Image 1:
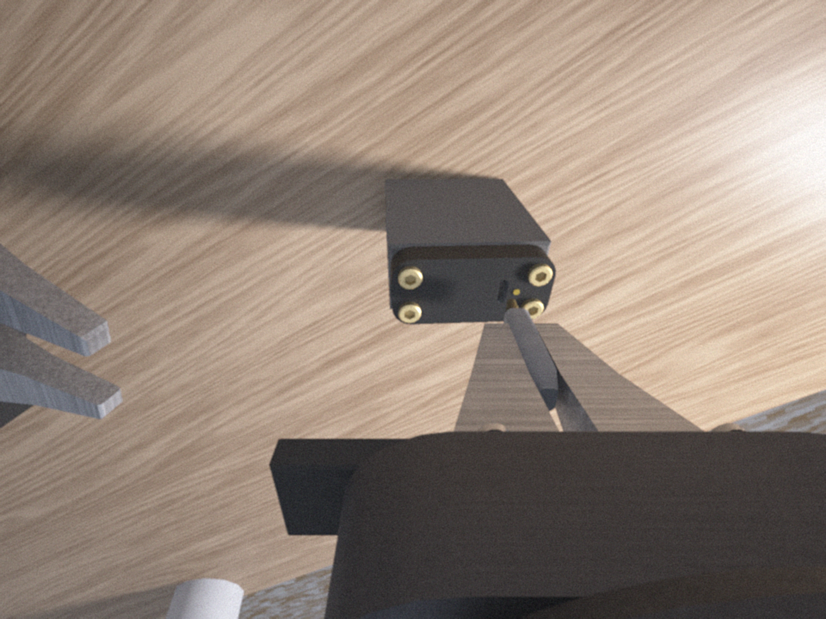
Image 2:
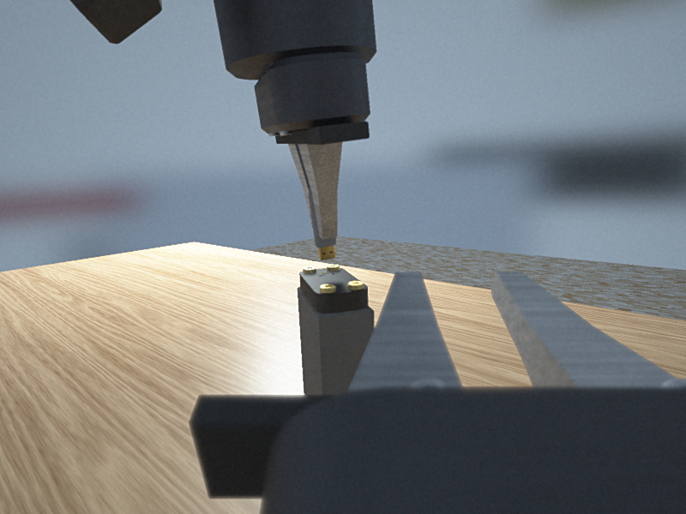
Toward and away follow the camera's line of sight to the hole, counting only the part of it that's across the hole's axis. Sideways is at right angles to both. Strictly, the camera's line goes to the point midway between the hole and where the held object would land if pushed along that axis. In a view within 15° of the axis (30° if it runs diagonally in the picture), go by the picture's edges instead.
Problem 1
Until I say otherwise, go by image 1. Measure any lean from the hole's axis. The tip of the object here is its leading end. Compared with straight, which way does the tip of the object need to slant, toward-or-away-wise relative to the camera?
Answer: Toward the camera

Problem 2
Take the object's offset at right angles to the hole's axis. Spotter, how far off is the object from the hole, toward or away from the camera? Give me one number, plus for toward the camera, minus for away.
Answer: -1 mm

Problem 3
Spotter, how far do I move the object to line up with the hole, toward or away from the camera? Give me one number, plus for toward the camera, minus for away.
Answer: +1 mm

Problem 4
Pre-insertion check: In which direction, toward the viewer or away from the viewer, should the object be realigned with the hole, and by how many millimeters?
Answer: Toward the viewer, 1 mm
